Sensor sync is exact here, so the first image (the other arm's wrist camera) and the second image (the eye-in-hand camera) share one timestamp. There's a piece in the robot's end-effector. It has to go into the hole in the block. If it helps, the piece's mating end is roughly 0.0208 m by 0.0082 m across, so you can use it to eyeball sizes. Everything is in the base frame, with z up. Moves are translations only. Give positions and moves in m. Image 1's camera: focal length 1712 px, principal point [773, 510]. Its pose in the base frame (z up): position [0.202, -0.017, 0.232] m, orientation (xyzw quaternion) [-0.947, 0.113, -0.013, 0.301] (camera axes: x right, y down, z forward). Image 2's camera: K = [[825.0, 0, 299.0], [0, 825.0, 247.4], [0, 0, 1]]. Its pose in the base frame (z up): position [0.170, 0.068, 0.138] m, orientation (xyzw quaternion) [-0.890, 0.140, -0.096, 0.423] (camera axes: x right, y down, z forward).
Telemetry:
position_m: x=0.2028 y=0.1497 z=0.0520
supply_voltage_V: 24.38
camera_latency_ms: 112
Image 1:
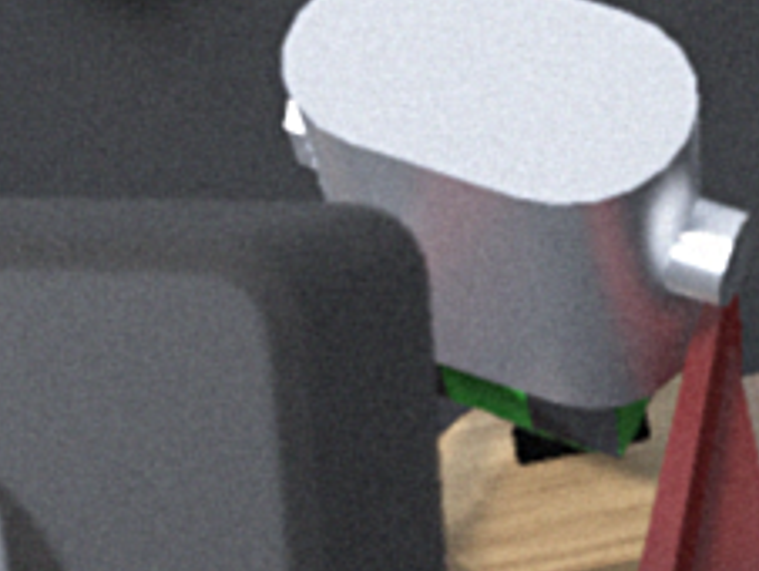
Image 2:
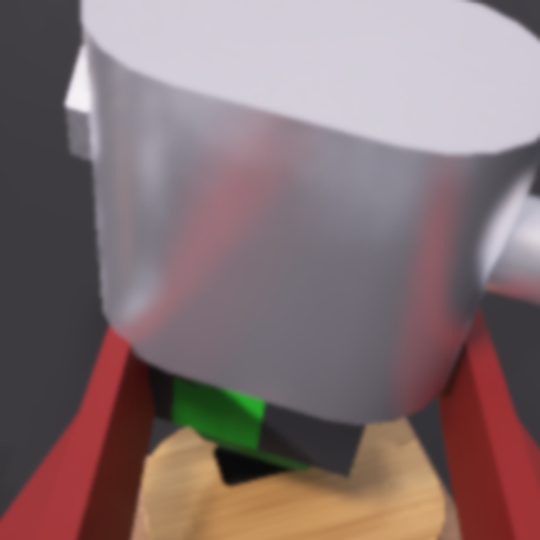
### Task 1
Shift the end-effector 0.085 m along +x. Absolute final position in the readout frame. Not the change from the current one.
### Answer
x=0.2878 y=0.1497 z=0.0520
